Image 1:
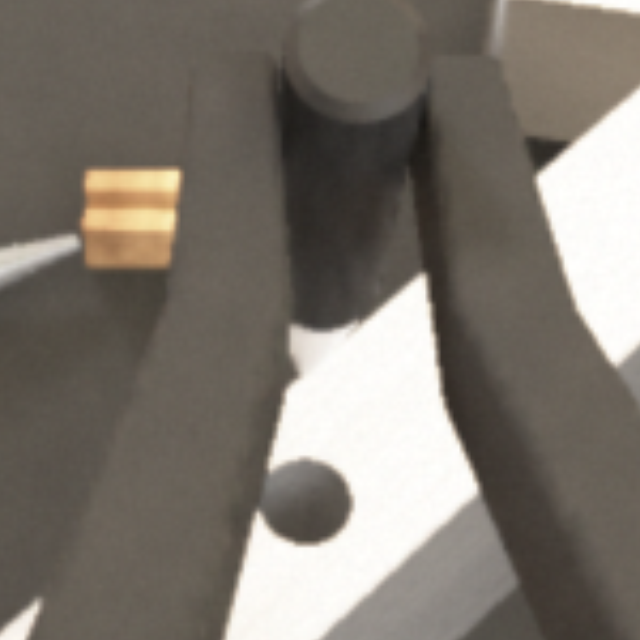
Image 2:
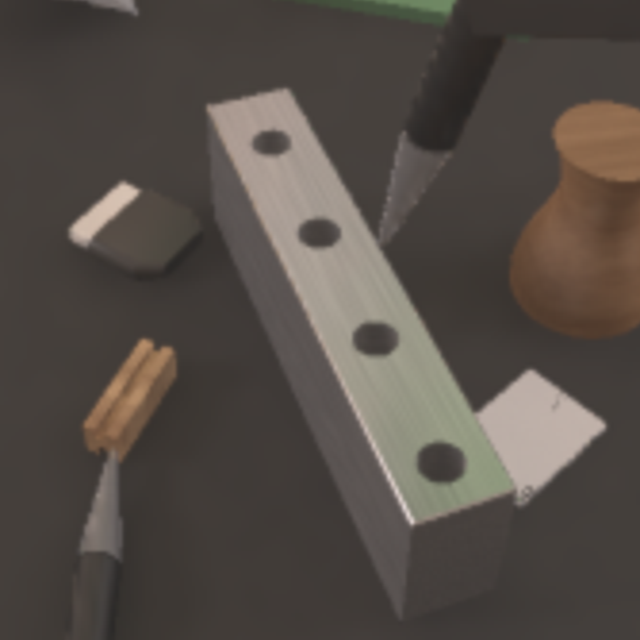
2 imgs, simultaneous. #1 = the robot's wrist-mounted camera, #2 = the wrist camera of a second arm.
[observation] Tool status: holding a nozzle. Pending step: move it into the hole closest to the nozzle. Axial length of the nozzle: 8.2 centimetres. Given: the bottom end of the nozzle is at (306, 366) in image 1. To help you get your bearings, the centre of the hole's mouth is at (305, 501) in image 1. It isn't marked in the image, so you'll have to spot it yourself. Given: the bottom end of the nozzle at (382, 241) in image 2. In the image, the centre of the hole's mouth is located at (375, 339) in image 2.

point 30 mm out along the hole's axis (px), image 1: (312, 356)
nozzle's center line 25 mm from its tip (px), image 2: (421, 152)
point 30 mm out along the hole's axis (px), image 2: (381, 235)
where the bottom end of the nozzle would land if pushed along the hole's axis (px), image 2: (377, 341)
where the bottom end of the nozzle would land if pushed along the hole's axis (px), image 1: (300, 506)

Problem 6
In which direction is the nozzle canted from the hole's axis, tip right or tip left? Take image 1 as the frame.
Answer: left

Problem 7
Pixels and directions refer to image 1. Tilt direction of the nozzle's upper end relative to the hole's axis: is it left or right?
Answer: right

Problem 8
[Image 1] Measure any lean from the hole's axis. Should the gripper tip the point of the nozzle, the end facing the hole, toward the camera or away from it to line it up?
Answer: Toward the camera

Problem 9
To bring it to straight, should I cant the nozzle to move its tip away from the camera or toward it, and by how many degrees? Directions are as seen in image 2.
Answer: Tip toward the camera, 4°

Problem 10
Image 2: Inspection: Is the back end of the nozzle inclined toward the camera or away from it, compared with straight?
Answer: The back end is inclined 4° toward the camera.
